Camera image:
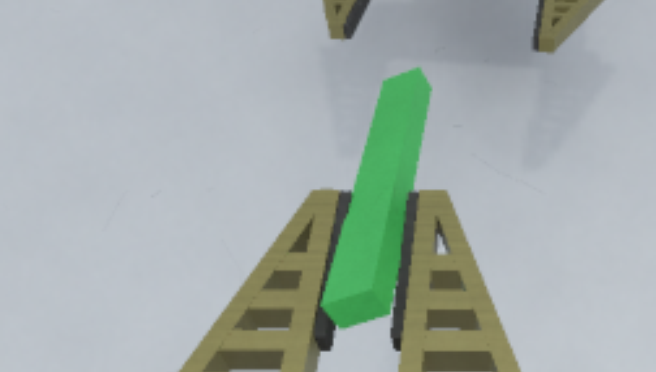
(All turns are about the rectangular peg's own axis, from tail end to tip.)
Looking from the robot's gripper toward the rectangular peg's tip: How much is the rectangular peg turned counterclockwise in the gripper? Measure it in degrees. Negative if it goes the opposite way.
23
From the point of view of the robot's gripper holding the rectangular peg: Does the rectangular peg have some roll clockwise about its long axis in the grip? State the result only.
No
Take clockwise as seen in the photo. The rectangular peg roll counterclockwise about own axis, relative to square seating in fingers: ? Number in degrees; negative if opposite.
23
